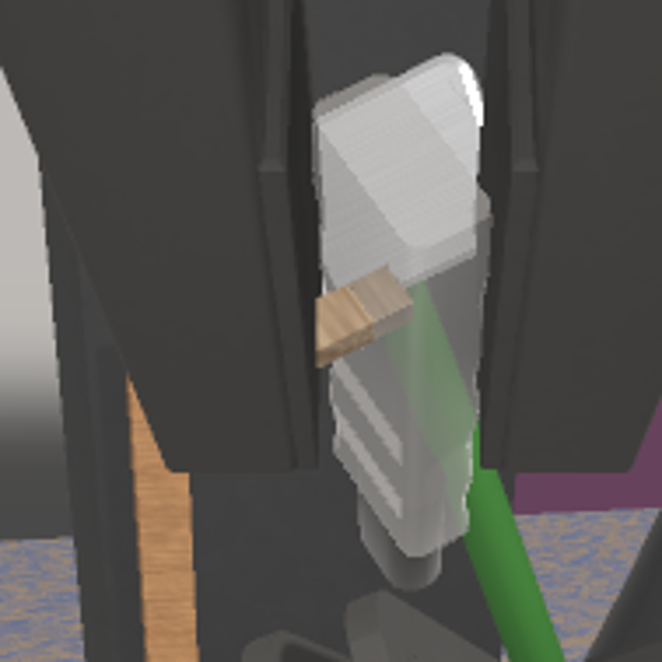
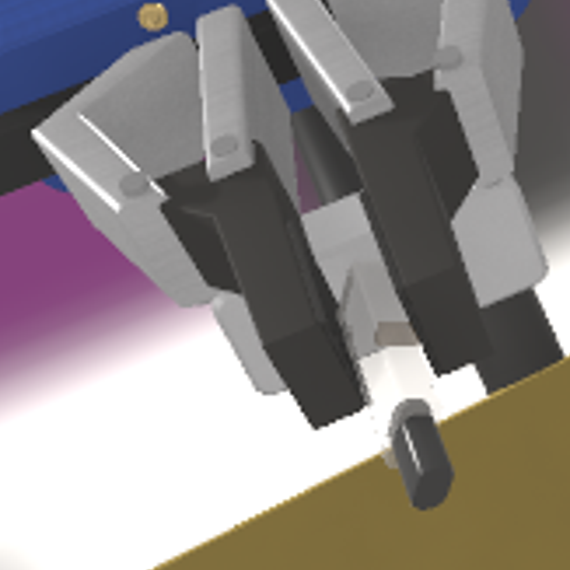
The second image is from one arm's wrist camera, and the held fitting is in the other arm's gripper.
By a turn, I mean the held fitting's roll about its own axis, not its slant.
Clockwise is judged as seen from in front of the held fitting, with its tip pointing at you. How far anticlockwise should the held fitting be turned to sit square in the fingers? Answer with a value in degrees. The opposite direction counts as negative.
31
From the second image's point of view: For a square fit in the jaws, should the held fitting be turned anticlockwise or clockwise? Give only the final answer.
Anticlockwise
